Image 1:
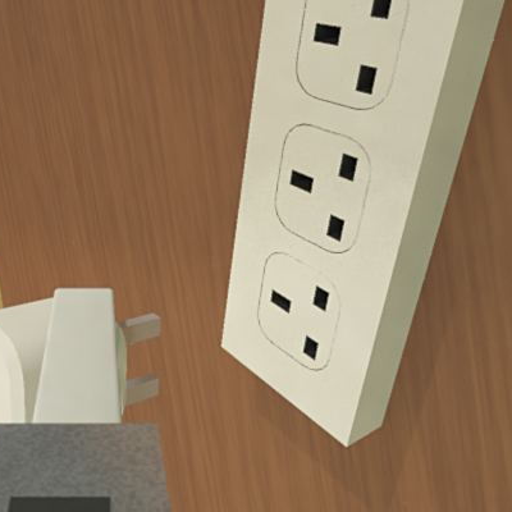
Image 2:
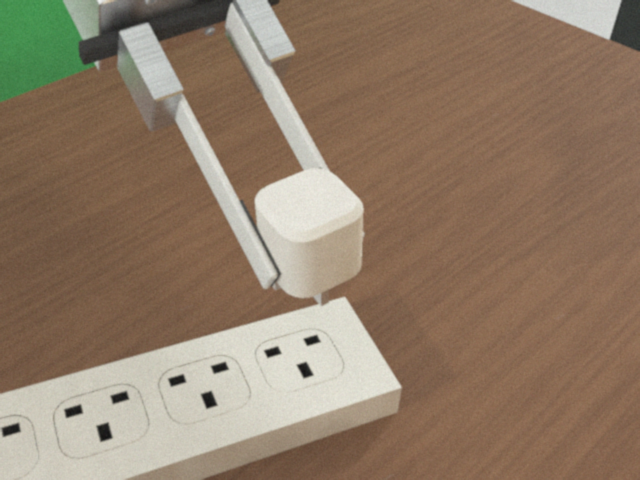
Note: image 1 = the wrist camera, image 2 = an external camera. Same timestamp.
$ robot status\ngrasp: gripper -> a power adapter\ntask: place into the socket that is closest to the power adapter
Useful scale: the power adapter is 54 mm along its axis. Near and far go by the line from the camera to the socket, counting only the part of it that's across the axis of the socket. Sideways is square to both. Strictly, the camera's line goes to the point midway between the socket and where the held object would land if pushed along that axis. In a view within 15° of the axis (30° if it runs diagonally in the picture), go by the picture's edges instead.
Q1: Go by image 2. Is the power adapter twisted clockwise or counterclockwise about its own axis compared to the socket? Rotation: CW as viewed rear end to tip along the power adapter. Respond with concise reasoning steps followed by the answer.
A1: Across its tip, its midline runs from [284, 301] to [337, 276]
Matched to the socket, that would run from [281, 298] to [340, 279]
So it's rolled about 9° counterclockwise
Answer: counterclockwise
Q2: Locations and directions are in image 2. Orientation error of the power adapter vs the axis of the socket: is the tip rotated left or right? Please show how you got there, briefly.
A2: Tip at [311, 288]
50 mm back along its center line: [308, 206]
If it were straight, that would be at [315, 201]
The difference has a component of 6.7 px left
At about 2.46 px/mm, that's 6.7 / 2.46 = 2.7 mm
Its rear end leans asin(2.7 / 50) = 3° that way, so its tip points right
Answer: right
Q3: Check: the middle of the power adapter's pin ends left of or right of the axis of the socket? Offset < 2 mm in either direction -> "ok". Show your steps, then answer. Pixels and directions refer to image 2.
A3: Tip at [311, 288], socket at [299, 359]
Gap along the axis ≈ 62.9 mm
Pushed straight in, it lands at [306, 378]
Its miss has a component of 8.2 px right
Scale that way ≈ 1.98 px/mm
Offset = 8.2 / 1.98 = 4.1 mm
Answer: right
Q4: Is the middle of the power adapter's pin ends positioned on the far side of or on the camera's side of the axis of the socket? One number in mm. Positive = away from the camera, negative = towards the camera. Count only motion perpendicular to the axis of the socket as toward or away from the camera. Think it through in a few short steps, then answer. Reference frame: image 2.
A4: Image 2: tip at [311, 288], socket at [299, 359]
Image 1: tip at [140, 342], socket at [295, 310]
Let g be the gap along the axis, d the offset away from image 2's camera, and s the offset to the right in image 2
s ≈ 4.2 mm
In image 2 it looks 31.4 mm out along the axis: 0.64 g + 0.76 d - 0.01 s = 31.4
In image 1 it looks 51.5 mm out along the axis: 0.73 g - 0.22 d + 0.64 s = 51.5
Solving: g = 63.3 mm, d = -11.9 mm
Answer: -11.9
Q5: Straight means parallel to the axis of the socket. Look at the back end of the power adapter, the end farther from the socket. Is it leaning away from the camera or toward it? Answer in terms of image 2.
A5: Toward it
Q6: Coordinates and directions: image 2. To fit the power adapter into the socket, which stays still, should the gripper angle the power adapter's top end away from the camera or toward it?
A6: Angle the top end 3 degrees away from the camera.
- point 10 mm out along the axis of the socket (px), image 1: [276, 318]
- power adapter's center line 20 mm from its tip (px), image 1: [90, 356]
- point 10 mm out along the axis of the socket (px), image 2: [300, 346]
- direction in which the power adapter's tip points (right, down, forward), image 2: [0.01, 0.71, 0.70]
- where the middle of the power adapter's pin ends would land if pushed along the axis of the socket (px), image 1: [271, 292]
